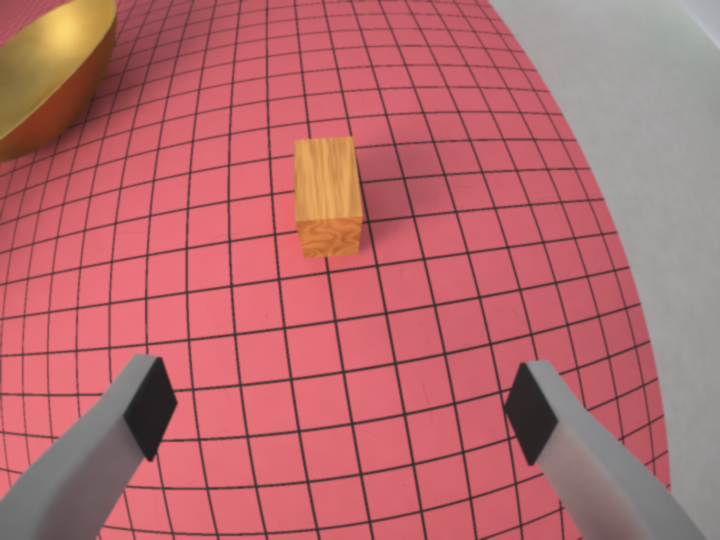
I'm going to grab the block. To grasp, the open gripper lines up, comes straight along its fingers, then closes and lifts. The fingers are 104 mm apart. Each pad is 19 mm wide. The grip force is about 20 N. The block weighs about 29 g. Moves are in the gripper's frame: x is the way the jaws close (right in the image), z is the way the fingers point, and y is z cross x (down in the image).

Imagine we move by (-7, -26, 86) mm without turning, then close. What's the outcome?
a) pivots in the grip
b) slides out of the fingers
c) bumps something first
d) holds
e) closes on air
d

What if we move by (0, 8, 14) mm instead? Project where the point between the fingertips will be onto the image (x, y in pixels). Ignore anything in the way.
(341, 379)

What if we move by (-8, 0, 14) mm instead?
(316, 359)
